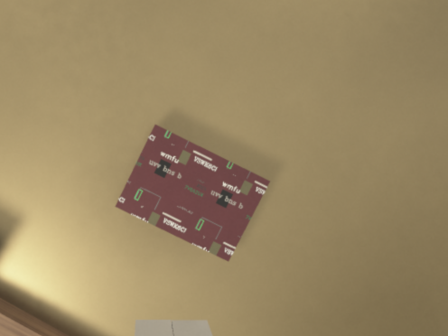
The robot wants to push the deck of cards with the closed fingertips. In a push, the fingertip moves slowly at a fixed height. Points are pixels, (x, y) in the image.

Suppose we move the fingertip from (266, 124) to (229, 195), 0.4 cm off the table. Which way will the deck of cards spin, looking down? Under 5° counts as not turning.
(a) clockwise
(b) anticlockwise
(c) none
a
